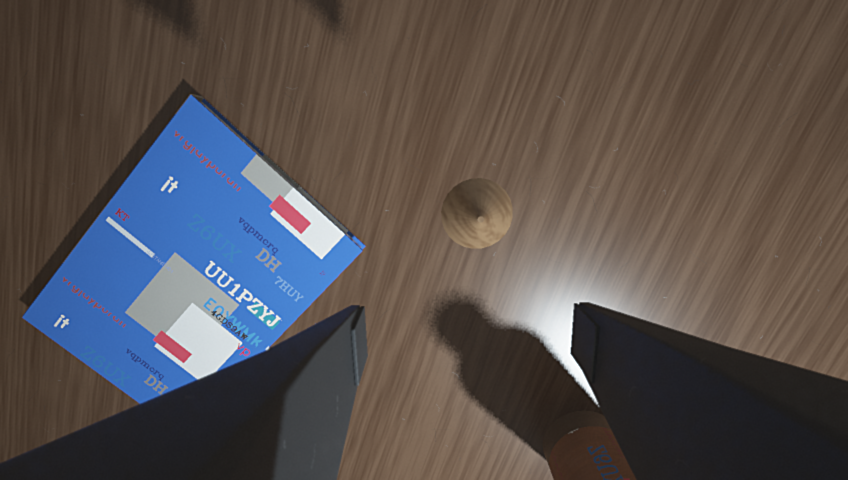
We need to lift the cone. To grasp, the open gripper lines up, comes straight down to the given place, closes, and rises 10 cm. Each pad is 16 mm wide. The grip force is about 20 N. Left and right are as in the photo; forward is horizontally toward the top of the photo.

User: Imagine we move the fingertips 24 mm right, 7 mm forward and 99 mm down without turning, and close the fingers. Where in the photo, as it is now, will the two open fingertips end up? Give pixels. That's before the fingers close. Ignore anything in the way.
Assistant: [440, 233] and [549, 231]

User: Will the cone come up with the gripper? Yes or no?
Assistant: No

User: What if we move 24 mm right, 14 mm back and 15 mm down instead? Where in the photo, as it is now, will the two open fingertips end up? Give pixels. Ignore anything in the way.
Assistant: [447, 347] and [622, 345]

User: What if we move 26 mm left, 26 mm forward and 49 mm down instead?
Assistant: [320, 213] and [466, 211]

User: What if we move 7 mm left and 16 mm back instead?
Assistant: [346, 380] and [543, 378]

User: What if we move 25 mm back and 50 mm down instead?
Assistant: [387, 327] and [523, 326]
